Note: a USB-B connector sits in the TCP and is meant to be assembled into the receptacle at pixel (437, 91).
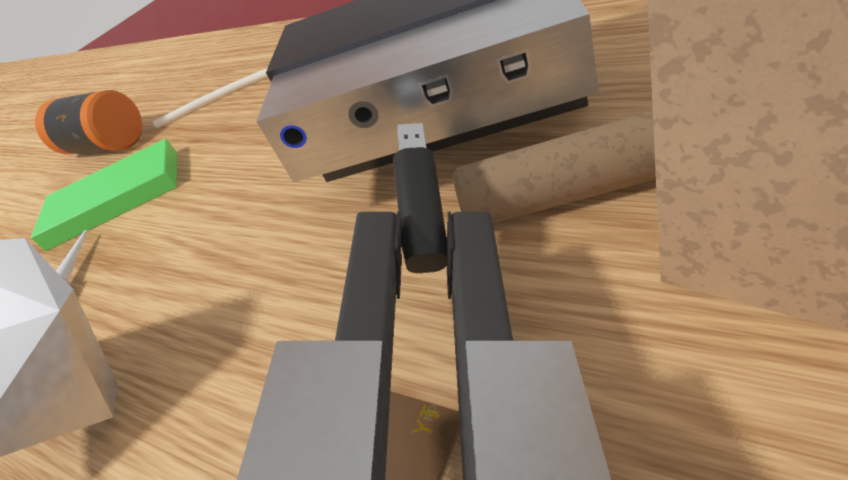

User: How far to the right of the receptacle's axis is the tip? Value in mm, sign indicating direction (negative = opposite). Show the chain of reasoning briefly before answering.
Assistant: Tip at (409, 131), receptacle at (437, 91)
Gap along the axis ≈ 10.4 mm
Pushed straight in, it lands at (409, 115)
Its miss has a component of 28.9 px left
Scale that way ≈ 3.0 px/mm
Offset = 28.9 / 3.0 = 9.6 mm
So: -9.6

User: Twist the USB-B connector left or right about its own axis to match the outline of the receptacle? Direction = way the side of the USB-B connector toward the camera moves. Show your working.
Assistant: Across its tip, its midline runs from (397, 132) to (422, 130)
Matched to the receptacle, that would run from (398, 134) to (421, 127)
So it's rolled about 18° right
So: left

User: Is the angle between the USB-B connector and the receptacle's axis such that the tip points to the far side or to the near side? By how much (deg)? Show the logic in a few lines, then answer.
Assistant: Tip at (409, 131)
30 mm back along its center line: (419, 205)
If it were straight, that would be at (410, 187)
The difference has a component of 21.1 px to the far side
At about 2.75 px/mm, that's 21.1 / 2.75 = 7.7 mm
Its rear end leans asin(7.7 / 30) = 15° that way, so its tip points to the near side
So: 15° to the near side

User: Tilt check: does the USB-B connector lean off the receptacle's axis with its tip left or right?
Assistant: left

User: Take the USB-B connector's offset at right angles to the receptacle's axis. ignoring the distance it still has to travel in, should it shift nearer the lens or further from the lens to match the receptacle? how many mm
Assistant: nearer the lens, 8.0 mm

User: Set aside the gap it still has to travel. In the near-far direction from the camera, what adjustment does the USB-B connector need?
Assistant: Move it nearer the camera.
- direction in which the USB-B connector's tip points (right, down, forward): [-0.11, -0.83, 0.54]
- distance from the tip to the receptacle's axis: 12.5 mm
